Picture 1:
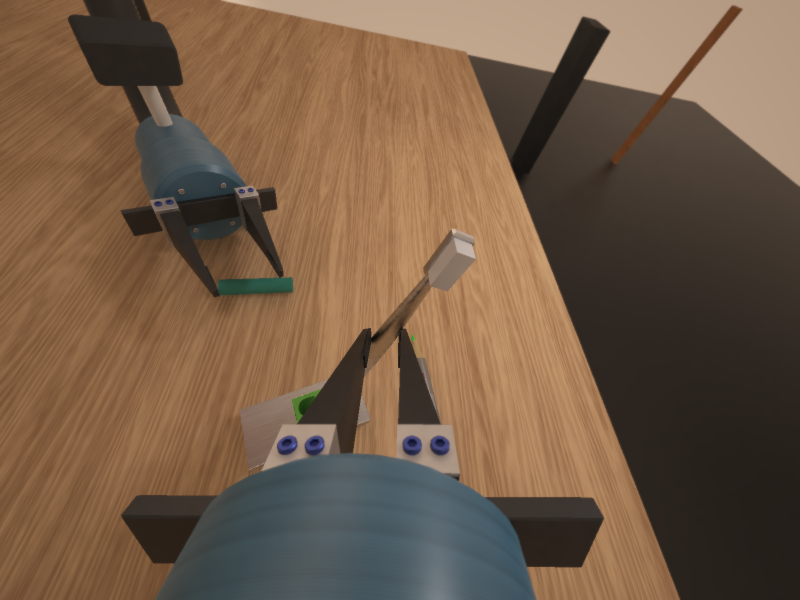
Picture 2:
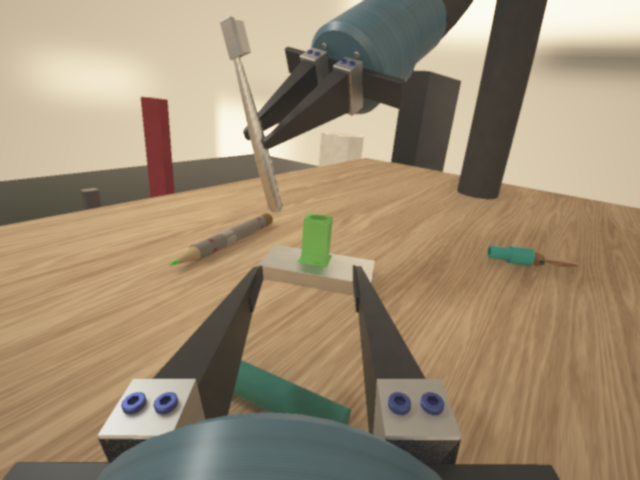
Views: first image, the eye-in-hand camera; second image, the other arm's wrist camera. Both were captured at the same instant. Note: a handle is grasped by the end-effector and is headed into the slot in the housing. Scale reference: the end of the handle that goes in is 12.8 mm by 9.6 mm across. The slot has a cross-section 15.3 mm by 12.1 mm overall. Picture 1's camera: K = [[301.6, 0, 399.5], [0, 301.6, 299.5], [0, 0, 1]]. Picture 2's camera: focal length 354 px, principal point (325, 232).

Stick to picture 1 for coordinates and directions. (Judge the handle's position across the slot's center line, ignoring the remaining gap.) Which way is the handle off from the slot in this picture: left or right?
right
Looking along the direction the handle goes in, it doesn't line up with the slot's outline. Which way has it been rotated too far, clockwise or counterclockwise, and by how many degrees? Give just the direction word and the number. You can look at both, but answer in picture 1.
clockwise 24
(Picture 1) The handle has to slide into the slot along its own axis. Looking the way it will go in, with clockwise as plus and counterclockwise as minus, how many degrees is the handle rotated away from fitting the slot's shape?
+24°
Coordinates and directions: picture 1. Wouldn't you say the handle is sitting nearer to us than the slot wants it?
No
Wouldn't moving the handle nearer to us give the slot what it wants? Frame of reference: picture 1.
Yes
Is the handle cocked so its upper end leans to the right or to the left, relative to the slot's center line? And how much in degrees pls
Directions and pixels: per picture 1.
17 degrees right
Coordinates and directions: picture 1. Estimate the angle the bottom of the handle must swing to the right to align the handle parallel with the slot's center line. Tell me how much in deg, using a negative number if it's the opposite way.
17
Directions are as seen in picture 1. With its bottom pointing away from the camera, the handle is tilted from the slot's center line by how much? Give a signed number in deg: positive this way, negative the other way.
-4
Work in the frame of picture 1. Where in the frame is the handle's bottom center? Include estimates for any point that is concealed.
(352, 378)
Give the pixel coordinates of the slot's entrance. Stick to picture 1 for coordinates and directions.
(310, 405)
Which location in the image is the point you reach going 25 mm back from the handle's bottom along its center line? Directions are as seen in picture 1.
(365, 362)
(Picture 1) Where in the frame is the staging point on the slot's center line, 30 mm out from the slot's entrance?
(306, 392)
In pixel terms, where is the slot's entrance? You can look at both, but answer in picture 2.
(318, 217)
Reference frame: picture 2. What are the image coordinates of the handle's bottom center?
(276, 211)
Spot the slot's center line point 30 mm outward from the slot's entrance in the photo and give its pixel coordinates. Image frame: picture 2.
(321, 181)
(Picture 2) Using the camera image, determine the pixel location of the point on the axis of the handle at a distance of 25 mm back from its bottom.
(268, 181)
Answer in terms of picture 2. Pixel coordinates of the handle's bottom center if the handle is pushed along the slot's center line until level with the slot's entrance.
(276, 214)
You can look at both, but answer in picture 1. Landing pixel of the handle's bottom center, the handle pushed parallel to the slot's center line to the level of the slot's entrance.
(352, 379)
